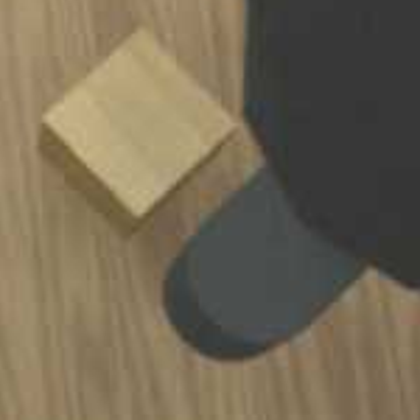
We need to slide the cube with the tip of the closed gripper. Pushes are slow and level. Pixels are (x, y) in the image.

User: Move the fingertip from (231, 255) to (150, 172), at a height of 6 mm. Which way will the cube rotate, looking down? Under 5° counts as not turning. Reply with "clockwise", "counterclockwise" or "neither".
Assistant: neither
